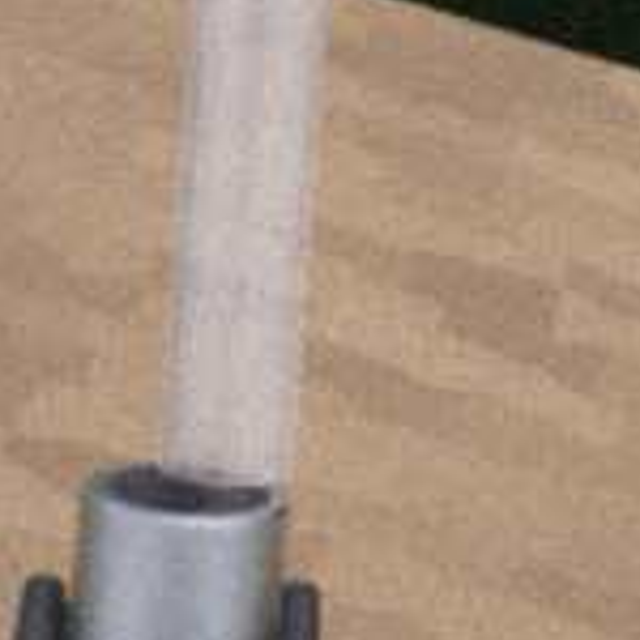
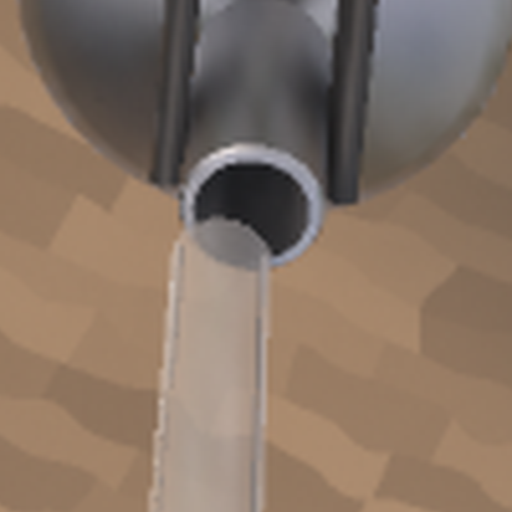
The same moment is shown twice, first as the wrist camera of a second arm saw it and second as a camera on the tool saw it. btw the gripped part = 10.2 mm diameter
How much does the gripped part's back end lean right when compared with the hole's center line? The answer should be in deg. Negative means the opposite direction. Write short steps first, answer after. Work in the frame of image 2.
Tip at (221, 260)
30 mm back along its center line: (210, 439)
If it were straight, that would be at (204, 441)
The difference has a component of 5.8 px right
At about 10.6 px/mm, that's 5.8 / 10.6 = 0.5 mm
Its back end leans asin(0.5 / 30) = 1° that way, so its tip points left
Answer: 1

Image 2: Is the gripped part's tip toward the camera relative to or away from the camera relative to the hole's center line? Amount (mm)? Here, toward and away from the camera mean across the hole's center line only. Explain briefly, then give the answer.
Image 2: tip at (221, 260), hole at (251, 211)
Image 1: tip at (224, 467), hole at (186, 490)
Let g be the gap along the axis, d the offset away from image 2's camera, and s the offset to the right in image 2
s ≈ -2.7 mm
In image 2 it looks 5.2 mm out along the axis: 0.55 g + 0.84 d + 0.01 s = 5.2
In image 1 it looks 1.8 mm out along the axis: 0.97 g + 0.26 d = 1.8
Solving: g = 0.2 mm, d = 6.1 mm
Answer: Away, 6.1 mm

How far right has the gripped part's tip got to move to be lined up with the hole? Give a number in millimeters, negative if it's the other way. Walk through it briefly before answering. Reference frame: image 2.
Tip at (221, 260), hole at (251, 211)
Gap along the axis ≈ 0.3 mm
Pushed straight in, it lands at (221, 258)
Its miss has a component of 26.5 px left
Scale that way ≈ 9.69 px/mm
Offset = 26.5 / 9.69 = 2.7 mm
Answer: 2.7

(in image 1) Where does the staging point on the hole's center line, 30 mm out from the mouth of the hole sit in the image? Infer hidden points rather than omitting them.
(226, 71)

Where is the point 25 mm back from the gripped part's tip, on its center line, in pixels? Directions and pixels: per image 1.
(250, 134)

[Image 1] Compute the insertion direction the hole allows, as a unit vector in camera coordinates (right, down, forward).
[-0.09, 1.00, -0.01]

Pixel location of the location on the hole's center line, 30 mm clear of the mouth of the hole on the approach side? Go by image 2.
(238, 391)

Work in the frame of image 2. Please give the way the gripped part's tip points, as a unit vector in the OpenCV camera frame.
[0.00, -0.68, 0.73]

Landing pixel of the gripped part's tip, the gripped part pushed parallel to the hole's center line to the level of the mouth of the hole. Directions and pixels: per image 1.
(224, 471)
